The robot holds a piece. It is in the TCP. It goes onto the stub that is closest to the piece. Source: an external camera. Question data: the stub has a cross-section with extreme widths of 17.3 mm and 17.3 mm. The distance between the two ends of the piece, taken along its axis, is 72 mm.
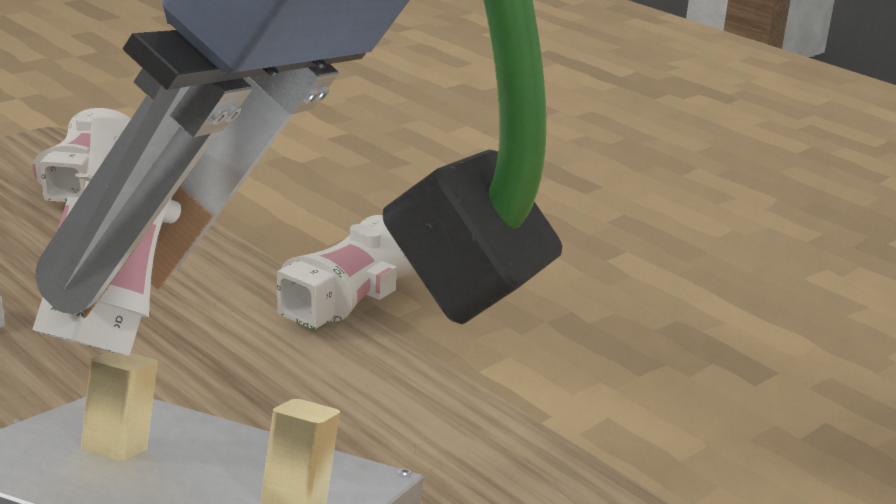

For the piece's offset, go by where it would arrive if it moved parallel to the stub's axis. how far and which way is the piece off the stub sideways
14.4 mm left
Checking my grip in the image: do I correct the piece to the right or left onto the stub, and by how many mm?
Right, 14.4 mm
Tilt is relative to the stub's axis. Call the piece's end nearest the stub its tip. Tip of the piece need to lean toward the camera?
No
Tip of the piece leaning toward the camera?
Yes
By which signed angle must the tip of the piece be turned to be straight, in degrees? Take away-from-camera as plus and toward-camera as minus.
+17°
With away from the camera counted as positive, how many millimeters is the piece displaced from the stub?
-6.0 mm
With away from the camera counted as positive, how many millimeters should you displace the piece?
6.0 mm
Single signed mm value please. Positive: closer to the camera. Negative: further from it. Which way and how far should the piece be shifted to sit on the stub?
-6.0
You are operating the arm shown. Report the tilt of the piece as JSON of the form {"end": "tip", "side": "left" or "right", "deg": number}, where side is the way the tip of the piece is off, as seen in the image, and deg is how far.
{"end": "tip", "side": "left", "deg": 10}
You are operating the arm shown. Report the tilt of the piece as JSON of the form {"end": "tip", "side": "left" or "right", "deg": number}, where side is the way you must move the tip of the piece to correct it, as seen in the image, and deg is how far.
{"end": "tip", "side": "right", "deg": 10}
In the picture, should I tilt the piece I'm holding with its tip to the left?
No
